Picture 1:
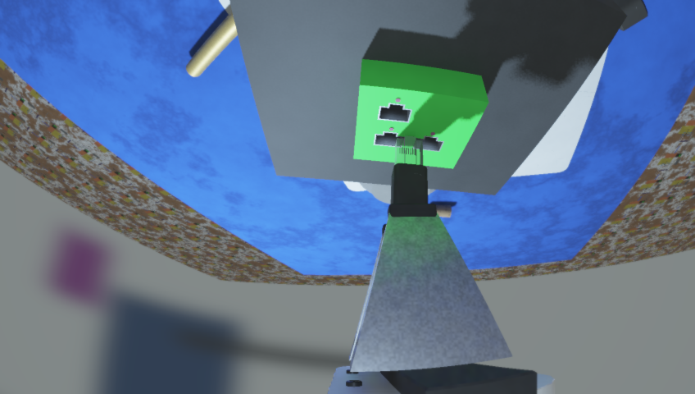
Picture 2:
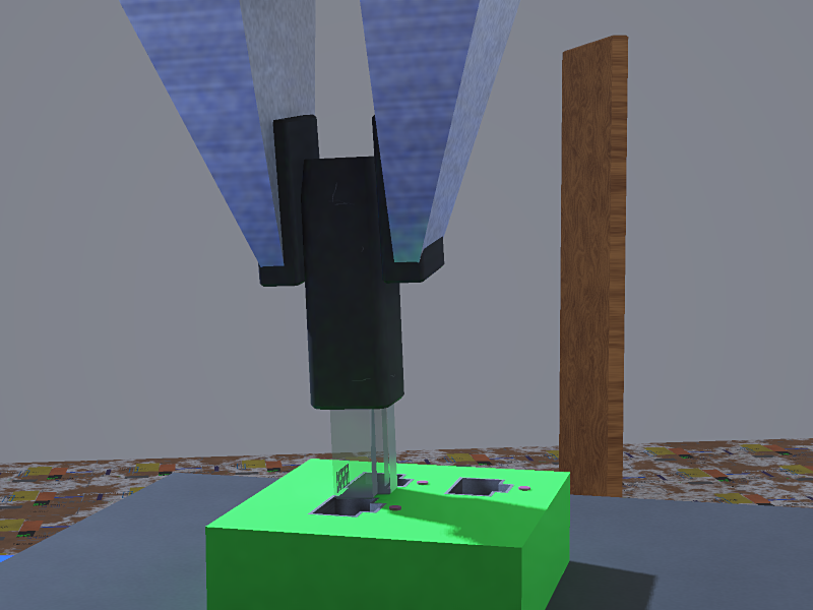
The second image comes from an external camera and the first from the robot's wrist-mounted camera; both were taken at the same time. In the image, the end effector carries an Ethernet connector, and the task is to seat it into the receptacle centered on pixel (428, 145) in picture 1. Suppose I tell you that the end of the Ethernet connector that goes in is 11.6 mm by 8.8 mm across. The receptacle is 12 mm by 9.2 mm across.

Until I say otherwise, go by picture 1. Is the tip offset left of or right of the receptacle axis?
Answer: left
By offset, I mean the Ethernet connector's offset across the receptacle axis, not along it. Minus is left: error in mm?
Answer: -9.0 mm
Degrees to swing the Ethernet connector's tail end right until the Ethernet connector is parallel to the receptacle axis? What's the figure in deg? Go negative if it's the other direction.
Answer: +1
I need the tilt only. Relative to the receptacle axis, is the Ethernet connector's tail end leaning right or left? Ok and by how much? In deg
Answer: left, 1 deg
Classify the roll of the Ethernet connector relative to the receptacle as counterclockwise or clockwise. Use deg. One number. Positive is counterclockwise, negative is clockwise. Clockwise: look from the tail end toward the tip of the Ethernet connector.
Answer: +2
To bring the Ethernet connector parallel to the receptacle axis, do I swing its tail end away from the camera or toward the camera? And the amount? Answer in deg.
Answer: toward, 2 deg
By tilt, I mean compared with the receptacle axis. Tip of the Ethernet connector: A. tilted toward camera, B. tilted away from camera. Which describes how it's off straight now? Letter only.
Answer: A
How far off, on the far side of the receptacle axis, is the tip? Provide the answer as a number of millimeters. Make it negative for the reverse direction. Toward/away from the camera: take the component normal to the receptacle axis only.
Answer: -2.6
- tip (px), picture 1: (408, 142)
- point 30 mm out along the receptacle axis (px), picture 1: (431, 203)
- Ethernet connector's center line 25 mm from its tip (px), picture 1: (408, 192)
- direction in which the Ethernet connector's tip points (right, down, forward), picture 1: [0.09, -0.90, 0.43]
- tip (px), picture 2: (362, 491)
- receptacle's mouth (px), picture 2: (344, 506)
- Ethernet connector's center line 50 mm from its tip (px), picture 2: (349, 192)
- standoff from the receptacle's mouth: 0.3 mm
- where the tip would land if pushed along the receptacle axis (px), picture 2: (362, 493)
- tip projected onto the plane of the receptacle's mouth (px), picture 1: (408, 142)
